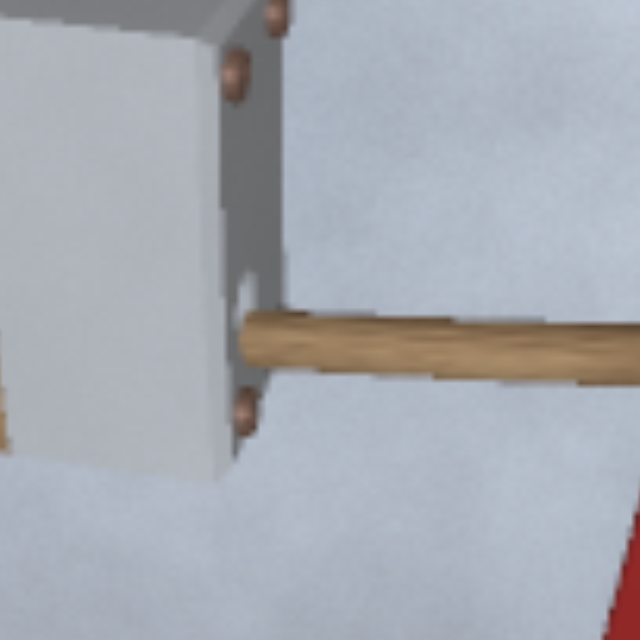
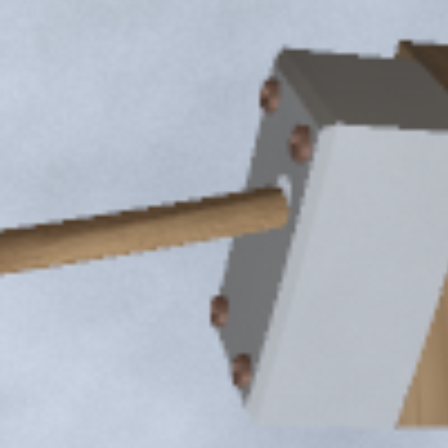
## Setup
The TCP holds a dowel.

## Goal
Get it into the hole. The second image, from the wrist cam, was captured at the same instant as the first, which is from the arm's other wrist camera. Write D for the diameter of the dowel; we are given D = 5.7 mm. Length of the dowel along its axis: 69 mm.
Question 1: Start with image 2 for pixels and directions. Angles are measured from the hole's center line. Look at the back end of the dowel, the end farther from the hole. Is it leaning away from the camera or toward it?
Toward it
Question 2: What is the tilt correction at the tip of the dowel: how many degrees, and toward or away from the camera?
5° toward the camera
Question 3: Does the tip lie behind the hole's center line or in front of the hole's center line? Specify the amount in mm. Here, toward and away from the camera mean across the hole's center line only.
4.4 mm in front
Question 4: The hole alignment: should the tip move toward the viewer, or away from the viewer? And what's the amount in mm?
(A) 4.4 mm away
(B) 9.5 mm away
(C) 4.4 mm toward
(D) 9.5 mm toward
A
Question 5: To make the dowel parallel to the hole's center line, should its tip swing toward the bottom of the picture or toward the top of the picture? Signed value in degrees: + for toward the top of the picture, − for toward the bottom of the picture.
-13
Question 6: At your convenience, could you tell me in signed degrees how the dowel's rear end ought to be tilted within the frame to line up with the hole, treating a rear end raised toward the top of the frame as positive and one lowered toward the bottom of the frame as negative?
+13°
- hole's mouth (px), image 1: (245, 304)
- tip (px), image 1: (252, 338)
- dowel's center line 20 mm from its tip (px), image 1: (443, 348)
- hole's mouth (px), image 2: (282, 199)
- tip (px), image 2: (279, 206)
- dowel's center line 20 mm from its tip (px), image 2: (139, 230)
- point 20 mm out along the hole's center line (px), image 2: (142, 189)
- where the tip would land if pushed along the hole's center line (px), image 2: (291, 206)
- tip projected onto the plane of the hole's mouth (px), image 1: (235, 336)
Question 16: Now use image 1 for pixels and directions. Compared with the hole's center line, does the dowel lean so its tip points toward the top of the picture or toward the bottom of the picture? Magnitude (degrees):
3° down
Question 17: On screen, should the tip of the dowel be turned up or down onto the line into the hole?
up
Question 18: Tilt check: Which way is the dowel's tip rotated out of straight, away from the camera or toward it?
The tip is rotated 14° away from the camera.
